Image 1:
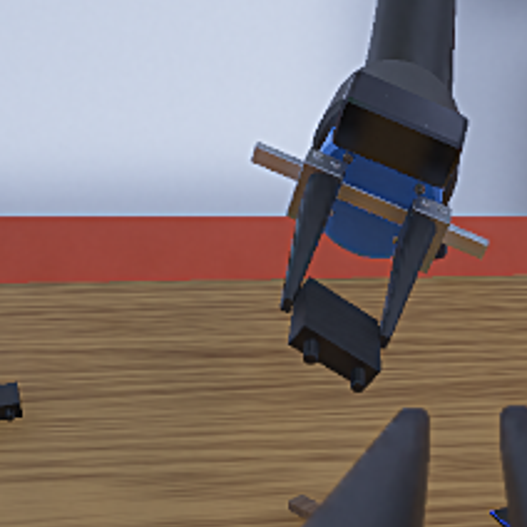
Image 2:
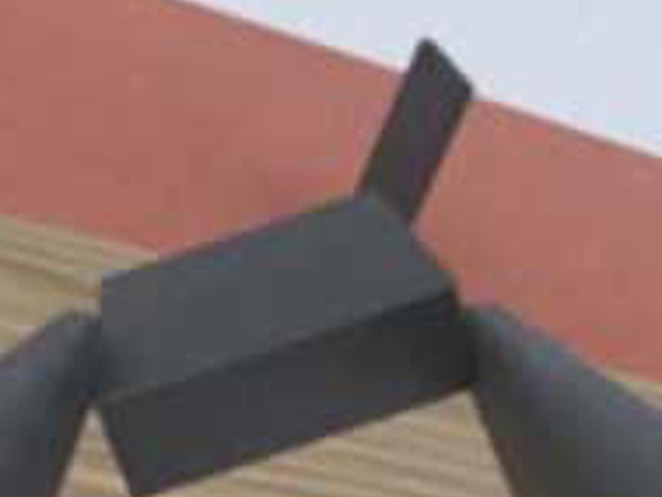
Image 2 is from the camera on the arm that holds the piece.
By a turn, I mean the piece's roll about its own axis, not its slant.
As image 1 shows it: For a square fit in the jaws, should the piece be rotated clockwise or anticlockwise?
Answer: anticlockwise
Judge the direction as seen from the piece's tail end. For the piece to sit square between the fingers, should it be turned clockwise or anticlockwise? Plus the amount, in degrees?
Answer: clockwise, 16.0 degrees
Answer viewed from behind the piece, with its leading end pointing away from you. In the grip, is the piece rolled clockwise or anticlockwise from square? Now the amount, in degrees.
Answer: anticlockwise, 16.0 degrees
